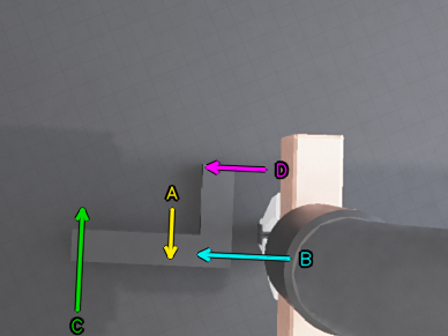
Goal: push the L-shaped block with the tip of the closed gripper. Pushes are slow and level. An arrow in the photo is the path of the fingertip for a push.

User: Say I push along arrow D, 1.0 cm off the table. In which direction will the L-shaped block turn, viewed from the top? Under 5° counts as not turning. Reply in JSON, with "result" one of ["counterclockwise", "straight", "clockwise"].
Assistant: {"result": "counterclockwise"}
